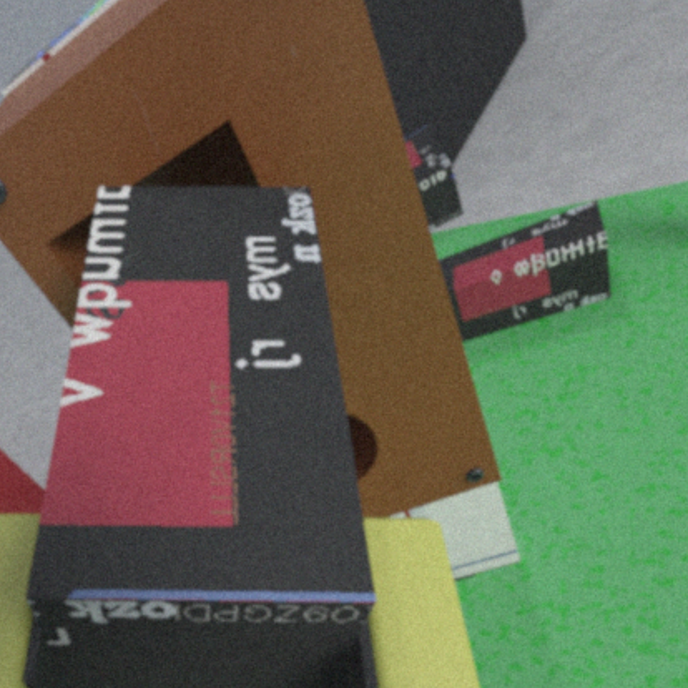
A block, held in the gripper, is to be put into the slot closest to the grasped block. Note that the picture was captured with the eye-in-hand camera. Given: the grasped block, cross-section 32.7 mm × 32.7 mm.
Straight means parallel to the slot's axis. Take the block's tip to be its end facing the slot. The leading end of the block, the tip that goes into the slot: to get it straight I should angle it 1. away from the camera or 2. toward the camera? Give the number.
1
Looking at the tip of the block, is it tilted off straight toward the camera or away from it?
Toward
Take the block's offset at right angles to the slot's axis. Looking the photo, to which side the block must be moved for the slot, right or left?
Left
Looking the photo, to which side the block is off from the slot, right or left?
Right
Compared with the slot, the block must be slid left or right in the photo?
Left
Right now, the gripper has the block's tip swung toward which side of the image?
Left
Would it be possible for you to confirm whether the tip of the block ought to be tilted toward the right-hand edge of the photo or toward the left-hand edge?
It ought to be tilted toward the right-hand edge.
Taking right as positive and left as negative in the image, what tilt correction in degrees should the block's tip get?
2°
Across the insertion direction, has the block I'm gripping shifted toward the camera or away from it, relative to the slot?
It has shifted toward the camera.
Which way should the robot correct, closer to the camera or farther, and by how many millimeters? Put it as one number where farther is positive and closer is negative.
+4 mm
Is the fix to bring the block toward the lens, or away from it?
Away from the lens, 4 mm.
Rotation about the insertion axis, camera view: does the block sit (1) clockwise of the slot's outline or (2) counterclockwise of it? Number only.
1
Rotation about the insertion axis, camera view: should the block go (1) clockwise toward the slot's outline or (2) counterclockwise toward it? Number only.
2
